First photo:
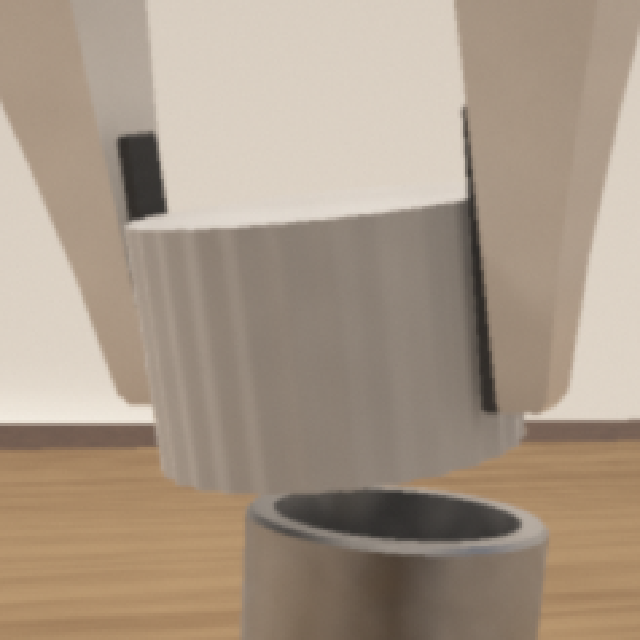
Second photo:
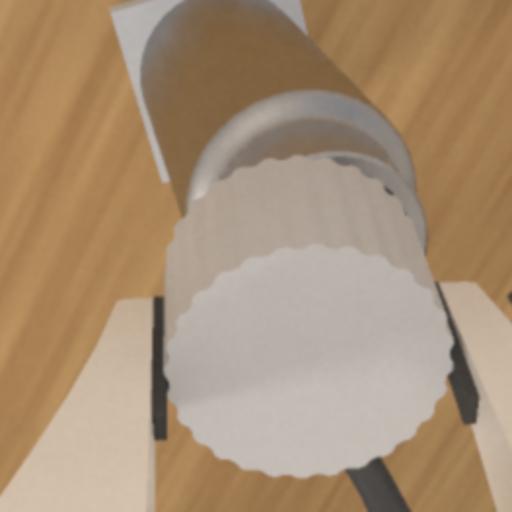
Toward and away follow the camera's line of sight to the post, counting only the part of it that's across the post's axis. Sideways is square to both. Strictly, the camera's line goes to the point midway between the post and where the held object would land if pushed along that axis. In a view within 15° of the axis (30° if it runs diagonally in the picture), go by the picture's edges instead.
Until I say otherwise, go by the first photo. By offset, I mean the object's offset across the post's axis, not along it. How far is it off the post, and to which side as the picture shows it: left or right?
5.3 mm to the left
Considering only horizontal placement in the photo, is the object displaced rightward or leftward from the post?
It's displaced leftward.
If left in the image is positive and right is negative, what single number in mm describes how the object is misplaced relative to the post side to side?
+5.3 mm
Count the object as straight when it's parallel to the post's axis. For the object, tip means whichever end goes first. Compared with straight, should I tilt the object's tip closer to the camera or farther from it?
Closer to the camera.
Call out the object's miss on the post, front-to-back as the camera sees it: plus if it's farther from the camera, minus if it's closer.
+3.1 mm
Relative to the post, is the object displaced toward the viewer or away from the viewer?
Away from the viewer
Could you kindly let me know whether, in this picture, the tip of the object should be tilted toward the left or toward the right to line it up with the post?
The tip should be tilted toward the left.
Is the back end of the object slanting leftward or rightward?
It slants leftward.
